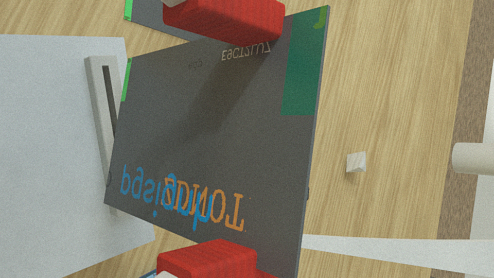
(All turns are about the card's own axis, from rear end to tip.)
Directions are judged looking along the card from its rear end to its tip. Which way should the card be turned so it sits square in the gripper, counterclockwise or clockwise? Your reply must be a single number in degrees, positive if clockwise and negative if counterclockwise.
-7.6

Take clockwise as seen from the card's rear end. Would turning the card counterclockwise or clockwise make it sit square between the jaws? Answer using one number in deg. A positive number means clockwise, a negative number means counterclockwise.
-7.6
